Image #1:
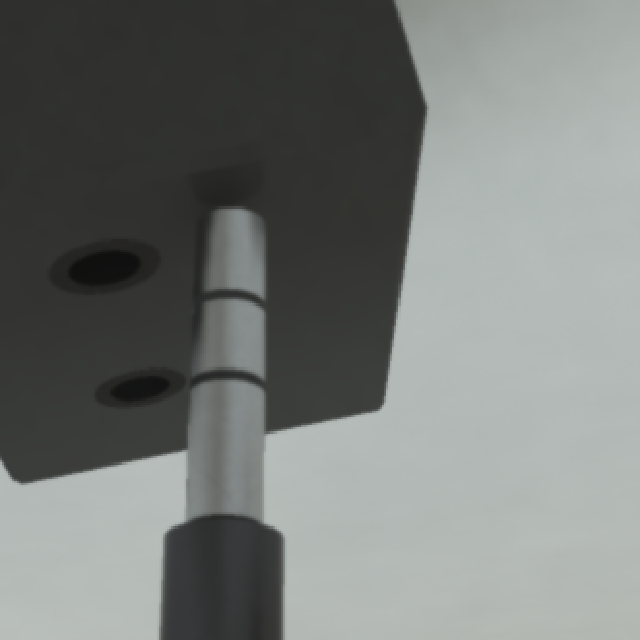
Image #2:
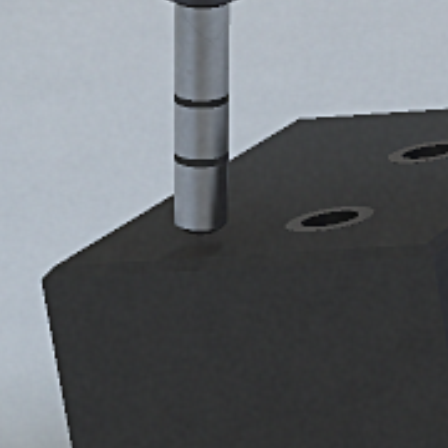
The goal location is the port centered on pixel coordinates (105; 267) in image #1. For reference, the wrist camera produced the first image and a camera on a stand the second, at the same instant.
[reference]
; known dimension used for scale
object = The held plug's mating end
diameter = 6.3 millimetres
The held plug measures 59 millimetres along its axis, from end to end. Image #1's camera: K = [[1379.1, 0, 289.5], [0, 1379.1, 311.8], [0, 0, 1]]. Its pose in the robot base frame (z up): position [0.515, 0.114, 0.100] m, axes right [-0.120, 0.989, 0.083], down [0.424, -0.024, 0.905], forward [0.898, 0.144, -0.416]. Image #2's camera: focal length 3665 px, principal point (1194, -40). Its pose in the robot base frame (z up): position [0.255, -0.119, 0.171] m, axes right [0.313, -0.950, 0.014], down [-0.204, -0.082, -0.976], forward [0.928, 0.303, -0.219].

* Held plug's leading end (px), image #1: (231, 218)
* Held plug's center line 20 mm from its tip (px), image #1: (226, 423)
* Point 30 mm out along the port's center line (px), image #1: (158, 569)
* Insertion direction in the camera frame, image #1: [-0.21, -0.89, 0.41]
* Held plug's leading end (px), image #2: (201, 227)
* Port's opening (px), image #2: (330, 219)
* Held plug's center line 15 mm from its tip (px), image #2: (201, 111)
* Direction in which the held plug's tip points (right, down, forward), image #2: [-0.08, 0.95, 0.29]
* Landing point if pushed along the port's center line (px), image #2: (204, 246)
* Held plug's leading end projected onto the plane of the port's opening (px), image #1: (226, 195)

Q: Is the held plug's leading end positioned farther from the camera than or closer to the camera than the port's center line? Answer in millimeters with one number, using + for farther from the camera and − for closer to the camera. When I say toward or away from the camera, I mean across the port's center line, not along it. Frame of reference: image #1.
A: -9.2

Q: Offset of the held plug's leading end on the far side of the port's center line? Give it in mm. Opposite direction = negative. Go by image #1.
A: -9.2

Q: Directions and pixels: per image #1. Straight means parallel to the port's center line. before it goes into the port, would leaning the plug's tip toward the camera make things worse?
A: no

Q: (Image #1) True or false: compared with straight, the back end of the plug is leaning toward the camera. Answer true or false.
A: true
